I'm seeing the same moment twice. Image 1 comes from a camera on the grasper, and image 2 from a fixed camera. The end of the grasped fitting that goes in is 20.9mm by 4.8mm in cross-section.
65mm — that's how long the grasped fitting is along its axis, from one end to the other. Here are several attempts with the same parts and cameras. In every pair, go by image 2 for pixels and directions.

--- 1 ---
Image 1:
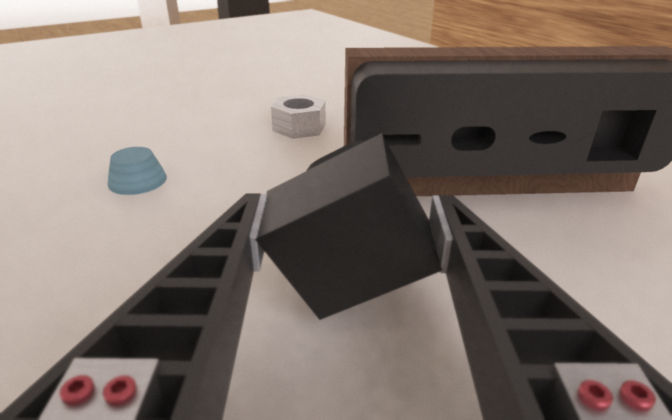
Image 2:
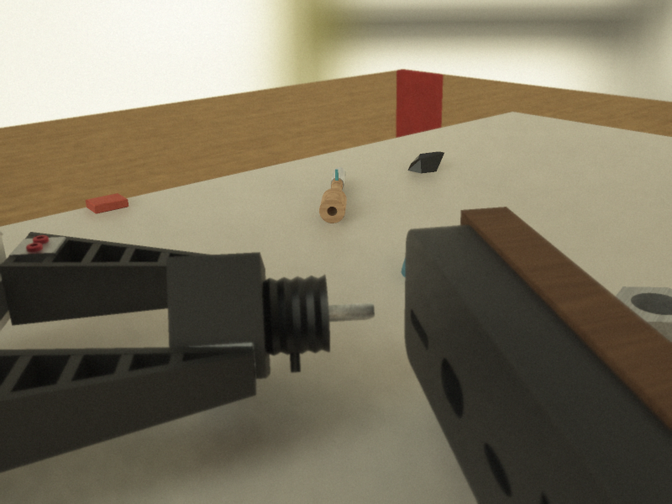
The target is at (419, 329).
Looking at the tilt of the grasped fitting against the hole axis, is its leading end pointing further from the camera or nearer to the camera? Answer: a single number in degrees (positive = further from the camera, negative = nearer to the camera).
-3
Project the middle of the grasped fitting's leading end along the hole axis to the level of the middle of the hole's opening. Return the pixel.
(401, 308)

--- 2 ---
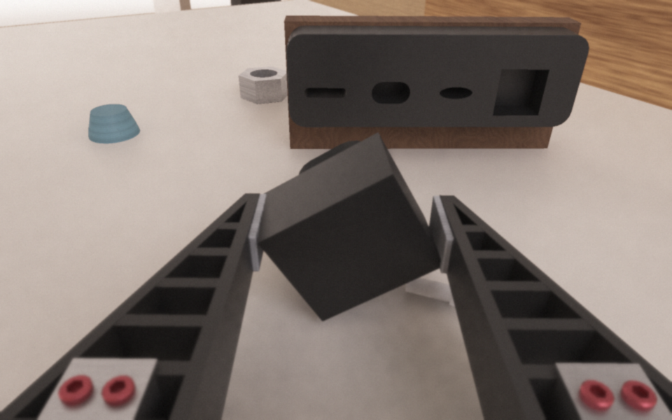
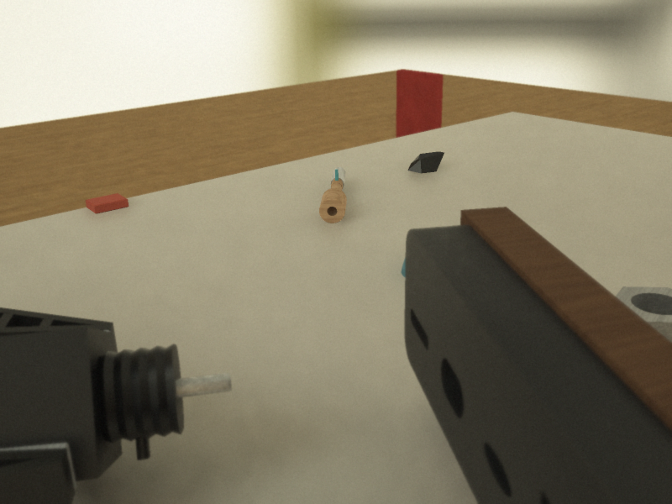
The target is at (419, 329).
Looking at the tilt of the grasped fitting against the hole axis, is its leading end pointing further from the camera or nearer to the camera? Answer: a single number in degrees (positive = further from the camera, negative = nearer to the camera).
2
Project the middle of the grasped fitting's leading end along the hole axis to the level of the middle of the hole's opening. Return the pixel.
(423, 361)

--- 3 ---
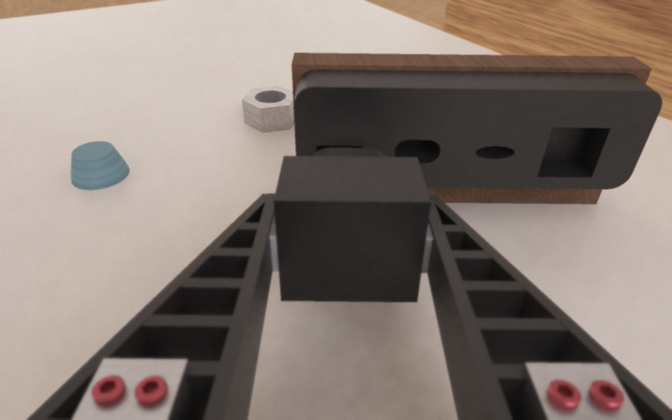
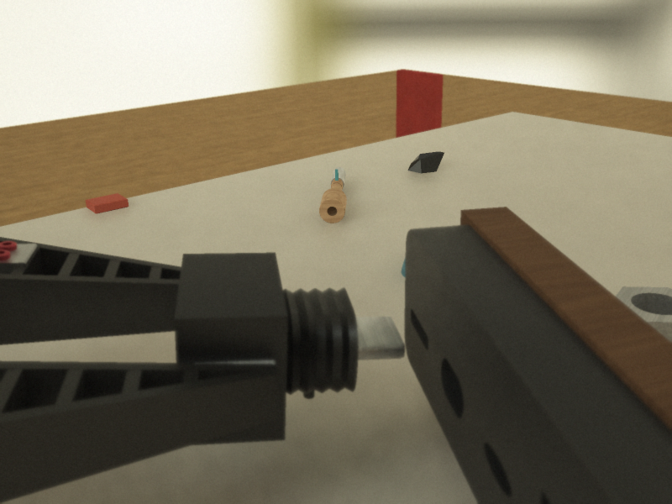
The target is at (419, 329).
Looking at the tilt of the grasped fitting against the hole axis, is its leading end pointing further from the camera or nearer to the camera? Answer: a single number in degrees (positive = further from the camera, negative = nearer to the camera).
2
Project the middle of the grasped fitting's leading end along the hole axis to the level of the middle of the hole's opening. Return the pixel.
(422, 334)
